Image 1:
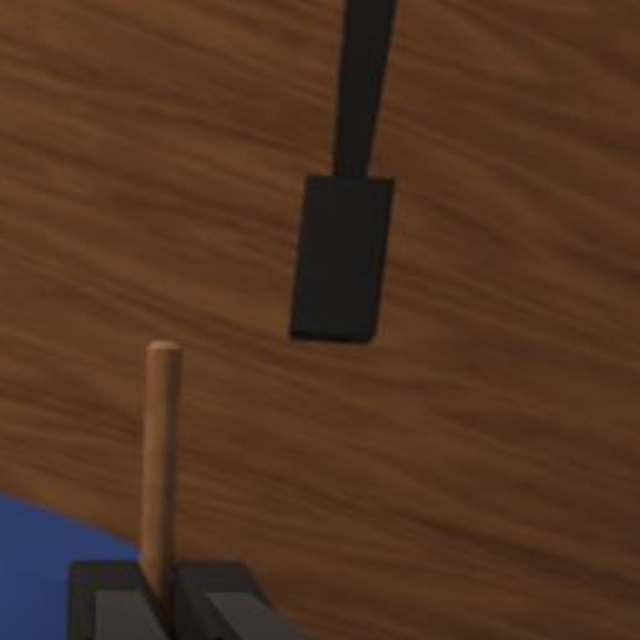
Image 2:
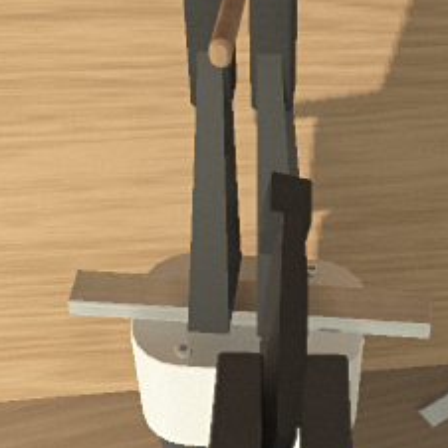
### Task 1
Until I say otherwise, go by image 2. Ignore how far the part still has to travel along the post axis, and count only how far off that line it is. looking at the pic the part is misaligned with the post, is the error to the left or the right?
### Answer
to the right
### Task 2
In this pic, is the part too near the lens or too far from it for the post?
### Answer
Too far
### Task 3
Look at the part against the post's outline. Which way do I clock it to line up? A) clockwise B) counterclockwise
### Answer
B
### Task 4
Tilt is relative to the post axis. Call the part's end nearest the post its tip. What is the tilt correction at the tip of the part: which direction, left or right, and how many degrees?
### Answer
Right, 3°
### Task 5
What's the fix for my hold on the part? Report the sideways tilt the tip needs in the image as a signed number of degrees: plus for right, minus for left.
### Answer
3°
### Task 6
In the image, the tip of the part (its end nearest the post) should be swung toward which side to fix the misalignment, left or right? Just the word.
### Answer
right
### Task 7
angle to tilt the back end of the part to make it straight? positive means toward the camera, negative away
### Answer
-5°
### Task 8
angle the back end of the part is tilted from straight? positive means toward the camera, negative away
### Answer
+5°
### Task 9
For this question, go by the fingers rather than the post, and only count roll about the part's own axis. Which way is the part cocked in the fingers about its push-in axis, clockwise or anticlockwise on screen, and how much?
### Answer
clockwise, 13°
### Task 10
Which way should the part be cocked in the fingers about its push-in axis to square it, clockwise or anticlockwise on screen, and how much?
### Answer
anticlockwise, 13°
